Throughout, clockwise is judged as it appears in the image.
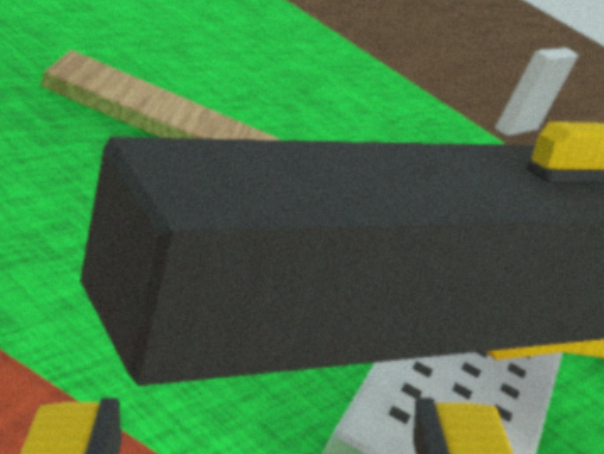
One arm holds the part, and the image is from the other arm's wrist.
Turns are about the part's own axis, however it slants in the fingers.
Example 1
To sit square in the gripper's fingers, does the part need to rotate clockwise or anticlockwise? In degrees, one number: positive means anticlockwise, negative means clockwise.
7
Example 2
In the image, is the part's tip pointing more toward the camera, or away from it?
toward
